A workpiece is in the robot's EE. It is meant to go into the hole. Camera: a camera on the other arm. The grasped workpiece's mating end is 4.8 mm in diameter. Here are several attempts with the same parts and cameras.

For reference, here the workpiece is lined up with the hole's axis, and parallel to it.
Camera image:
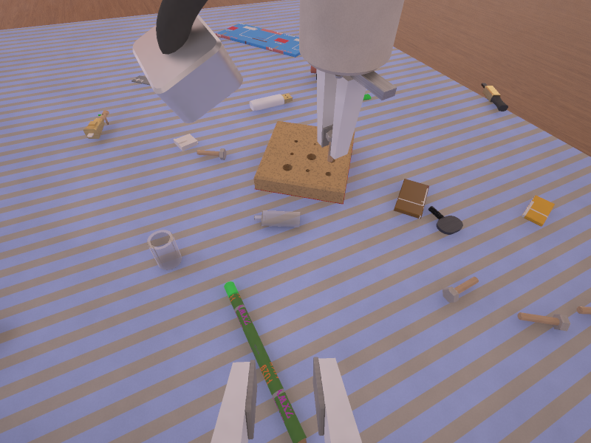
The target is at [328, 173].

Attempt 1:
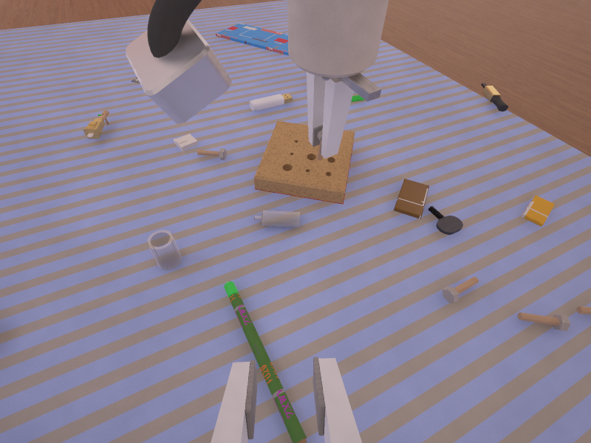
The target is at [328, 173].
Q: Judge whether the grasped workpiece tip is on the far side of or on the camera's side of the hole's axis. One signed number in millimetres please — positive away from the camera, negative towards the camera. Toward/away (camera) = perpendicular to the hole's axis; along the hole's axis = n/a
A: 5.3
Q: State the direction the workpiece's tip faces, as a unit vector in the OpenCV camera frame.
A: [-0.10, 0.58, 0.81]

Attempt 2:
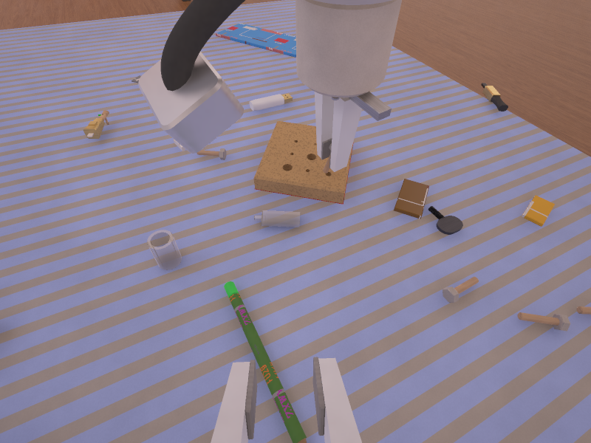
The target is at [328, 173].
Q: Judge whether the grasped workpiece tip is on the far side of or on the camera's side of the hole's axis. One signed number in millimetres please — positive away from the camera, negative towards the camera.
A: -2.7
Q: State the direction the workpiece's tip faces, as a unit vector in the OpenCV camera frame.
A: [-0.28, 0.63, 0.73]

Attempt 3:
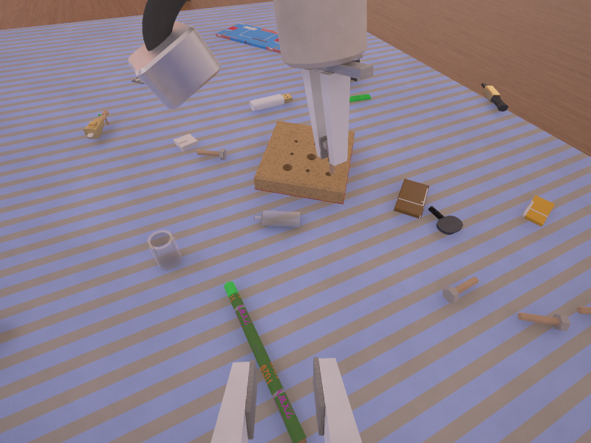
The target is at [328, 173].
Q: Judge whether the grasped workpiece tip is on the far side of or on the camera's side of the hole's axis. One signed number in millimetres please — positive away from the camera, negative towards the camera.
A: -9.6
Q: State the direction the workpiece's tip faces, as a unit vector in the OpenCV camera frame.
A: [0.14, 0.78, 0.60]

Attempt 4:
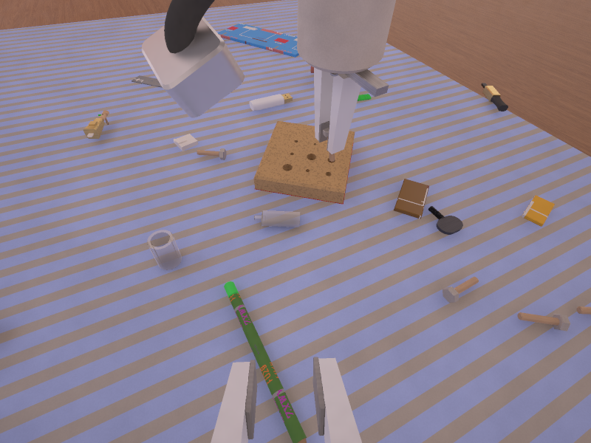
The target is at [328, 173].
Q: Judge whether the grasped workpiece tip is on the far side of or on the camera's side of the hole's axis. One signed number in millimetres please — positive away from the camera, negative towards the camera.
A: 5.5
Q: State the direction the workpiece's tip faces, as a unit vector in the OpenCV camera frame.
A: [0.15, 0.80, 0.58]

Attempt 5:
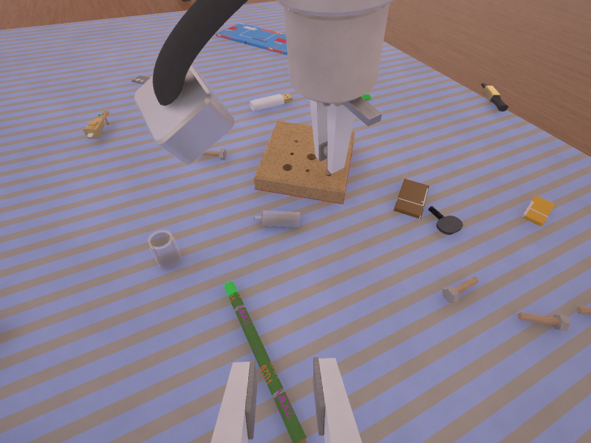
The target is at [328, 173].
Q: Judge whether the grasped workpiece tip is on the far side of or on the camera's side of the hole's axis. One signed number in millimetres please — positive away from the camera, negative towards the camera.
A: -1.1
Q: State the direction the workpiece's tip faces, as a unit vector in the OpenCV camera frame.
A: [0.00, 0.60, 0.80]

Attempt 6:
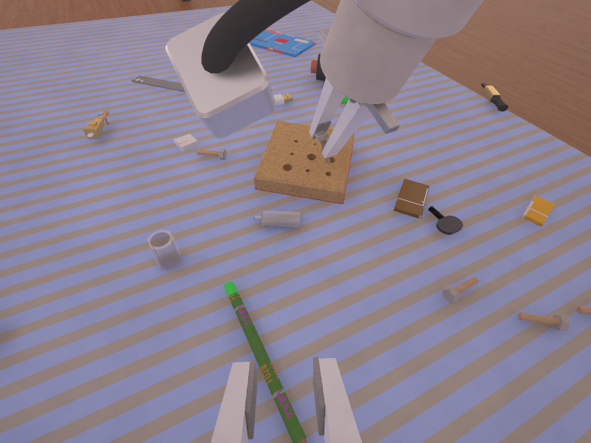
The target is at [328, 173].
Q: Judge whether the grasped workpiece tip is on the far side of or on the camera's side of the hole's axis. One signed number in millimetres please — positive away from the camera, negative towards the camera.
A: 8.7
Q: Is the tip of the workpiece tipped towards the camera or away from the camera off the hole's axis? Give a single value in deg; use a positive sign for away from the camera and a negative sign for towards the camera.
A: -12
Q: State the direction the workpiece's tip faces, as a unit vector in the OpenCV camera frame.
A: [0.26, 0.75, 0.61]

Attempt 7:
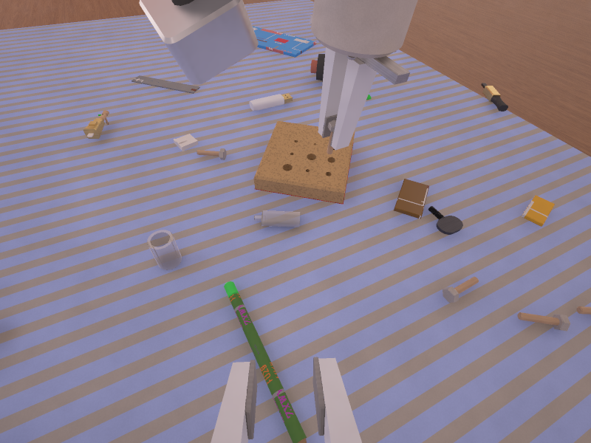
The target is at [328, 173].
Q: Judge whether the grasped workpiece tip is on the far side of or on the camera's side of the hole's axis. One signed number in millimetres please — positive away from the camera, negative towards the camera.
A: 0.5
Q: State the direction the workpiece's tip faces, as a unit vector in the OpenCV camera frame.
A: [-0.10, 0.63, 0.77]
